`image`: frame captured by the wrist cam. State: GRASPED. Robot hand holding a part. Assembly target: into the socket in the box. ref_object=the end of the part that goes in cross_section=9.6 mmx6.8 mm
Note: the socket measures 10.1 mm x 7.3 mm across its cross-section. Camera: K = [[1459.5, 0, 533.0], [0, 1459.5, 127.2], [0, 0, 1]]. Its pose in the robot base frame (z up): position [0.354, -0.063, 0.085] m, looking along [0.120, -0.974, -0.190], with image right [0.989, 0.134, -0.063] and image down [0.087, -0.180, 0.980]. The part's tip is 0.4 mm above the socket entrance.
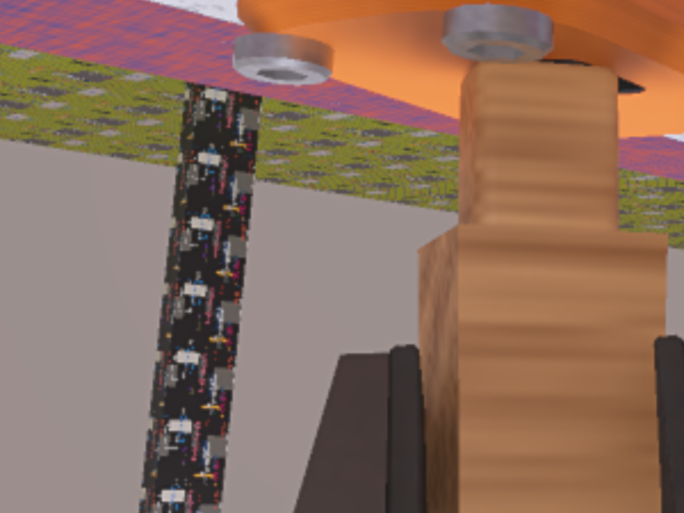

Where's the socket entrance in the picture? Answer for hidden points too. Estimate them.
(567, 79)

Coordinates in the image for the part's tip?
(538, 74)

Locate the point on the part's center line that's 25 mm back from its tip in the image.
(536, 464)

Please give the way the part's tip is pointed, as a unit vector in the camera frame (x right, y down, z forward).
[0.01, -0.98, 0.21]

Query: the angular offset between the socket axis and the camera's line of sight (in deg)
77°

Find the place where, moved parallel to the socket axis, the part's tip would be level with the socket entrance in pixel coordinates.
(538, 68)

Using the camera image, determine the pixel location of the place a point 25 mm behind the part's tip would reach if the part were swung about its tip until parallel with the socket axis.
(513, 463)

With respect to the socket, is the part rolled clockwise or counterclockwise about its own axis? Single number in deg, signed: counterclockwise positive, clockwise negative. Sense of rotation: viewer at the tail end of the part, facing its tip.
40

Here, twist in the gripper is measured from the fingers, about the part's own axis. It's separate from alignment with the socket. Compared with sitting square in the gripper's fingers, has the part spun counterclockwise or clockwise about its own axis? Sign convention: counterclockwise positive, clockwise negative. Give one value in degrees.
-13

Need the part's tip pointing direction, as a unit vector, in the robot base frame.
[-0.05, -0.03, -1.00]

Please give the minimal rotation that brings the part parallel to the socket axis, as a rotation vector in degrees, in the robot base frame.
[1, -3, 0]

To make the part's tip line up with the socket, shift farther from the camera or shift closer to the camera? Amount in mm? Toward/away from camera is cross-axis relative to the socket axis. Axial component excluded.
Farther, 2.7 mm

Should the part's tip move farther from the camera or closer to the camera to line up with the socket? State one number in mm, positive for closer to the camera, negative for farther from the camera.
-2.7

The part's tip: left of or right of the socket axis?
Left

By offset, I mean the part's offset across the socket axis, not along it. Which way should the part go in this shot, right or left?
It should go right.

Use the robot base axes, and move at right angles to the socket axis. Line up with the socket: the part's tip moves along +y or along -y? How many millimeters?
-y, 2.4 mm

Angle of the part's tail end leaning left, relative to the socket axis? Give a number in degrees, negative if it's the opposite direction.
-3

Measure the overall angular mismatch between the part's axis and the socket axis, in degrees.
3°
